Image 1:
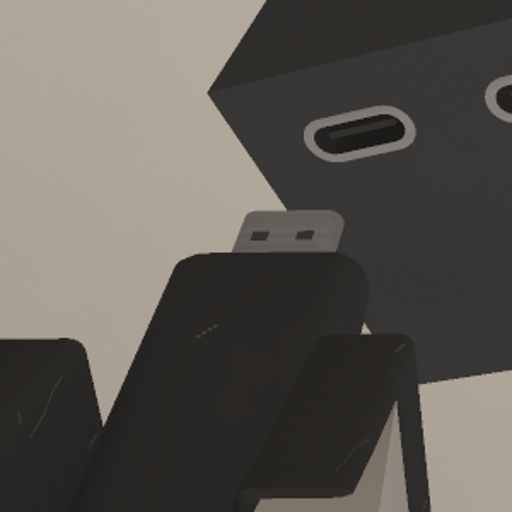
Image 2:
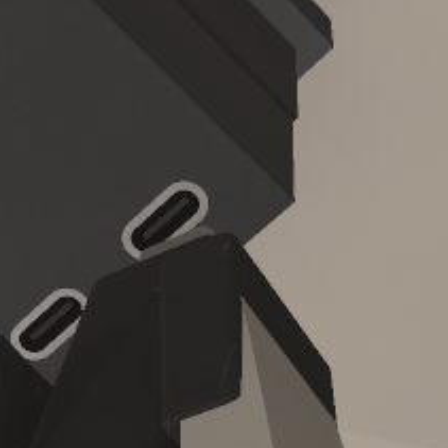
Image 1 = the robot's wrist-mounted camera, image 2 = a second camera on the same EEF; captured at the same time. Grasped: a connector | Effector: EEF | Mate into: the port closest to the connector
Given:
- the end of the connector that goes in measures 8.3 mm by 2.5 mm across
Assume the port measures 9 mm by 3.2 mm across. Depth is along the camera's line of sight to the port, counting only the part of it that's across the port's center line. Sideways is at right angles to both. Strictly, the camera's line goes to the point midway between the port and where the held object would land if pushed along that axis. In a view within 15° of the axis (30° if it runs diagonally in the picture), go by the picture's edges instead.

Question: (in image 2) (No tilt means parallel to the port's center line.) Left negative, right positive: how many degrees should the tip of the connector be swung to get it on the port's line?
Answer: -3.9°
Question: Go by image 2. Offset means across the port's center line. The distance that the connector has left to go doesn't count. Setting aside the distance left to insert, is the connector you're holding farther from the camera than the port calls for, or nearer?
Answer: Nearer
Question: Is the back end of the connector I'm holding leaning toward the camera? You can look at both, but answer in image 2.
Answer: No.
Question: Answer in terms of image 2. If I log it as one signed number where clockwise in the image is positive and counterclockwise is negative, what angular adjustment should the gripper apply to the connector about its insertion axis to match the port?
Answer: -17.2°
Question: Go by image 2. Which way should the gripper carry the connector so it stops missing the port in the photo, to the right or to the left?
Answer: It should carry it to the left.
